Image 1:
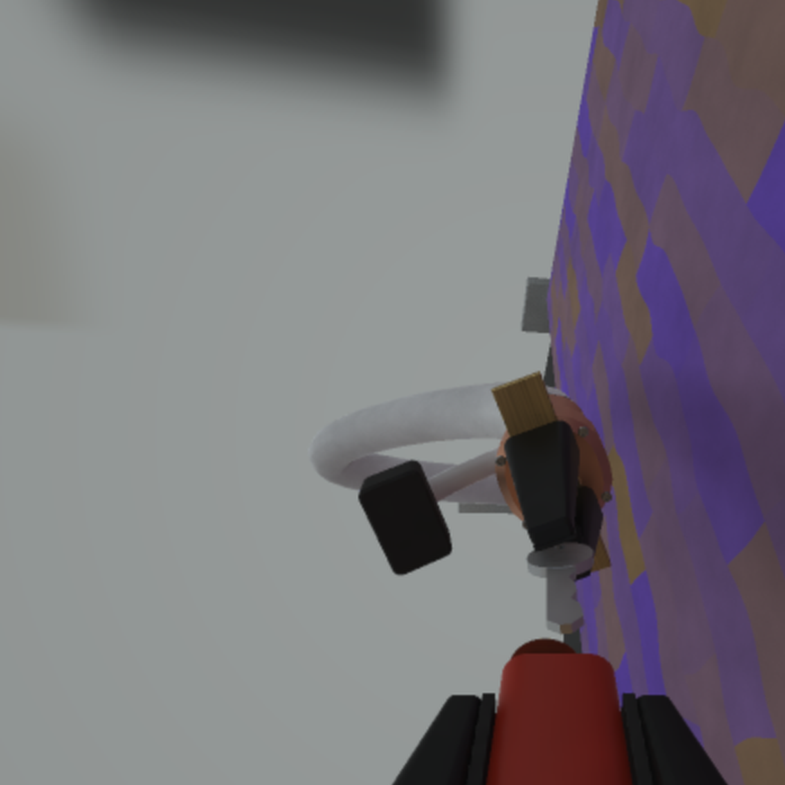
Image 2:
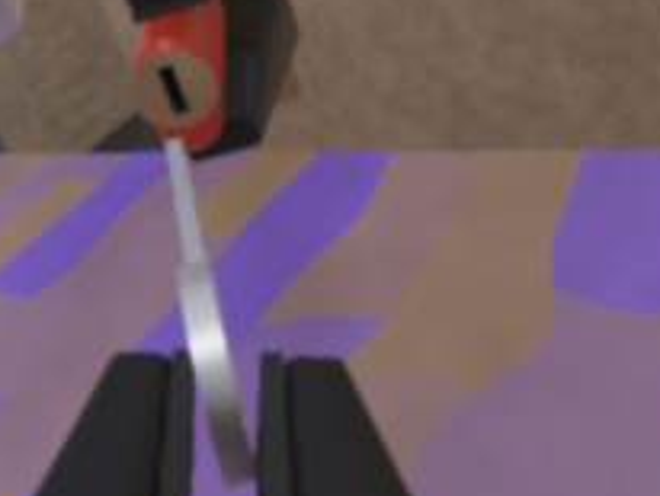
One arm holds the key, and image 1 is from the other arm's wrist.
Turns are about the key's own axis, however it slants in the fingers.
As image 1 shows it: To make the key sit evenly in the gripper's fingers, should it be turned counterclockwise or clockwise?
counterclockwise
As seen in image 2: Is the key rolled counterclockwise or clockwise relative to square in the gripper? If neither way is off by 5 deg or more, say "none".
counterclockwise
